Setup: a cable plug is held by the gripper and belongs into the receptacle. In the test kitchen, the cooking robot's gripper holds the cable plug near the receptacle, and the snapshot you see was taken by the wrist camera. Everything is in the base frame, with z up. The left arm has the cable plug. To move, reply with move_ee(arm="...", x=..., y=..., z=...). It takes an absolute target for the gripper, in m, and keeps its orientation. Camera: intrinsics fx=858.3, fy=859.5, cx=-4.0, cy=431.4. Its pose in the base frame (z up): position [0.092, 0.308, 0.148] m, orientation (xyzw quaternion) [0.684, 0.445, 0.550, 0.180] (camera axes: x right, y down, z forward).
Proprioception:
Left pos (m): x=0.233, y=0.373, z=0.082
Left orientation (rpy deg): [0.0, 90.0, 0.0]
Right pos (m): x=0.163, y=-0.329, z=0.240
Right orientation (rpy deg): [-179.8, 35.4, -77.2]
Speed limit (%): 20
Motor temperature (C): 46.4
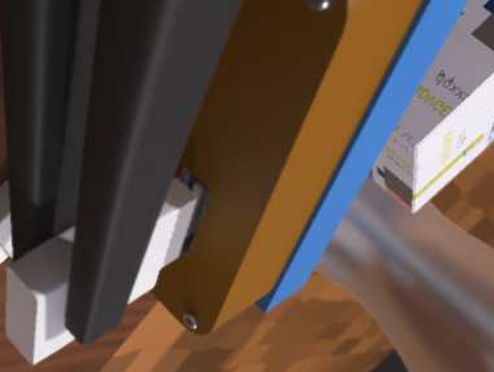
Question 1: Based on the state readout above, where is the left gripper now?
x=0.233, y=0.373, z=0.082
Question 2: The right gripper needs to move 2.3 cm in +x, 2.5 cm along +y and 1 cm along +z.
move_ee(arm="right", x=0.186, y=-0.304, z=0.250)
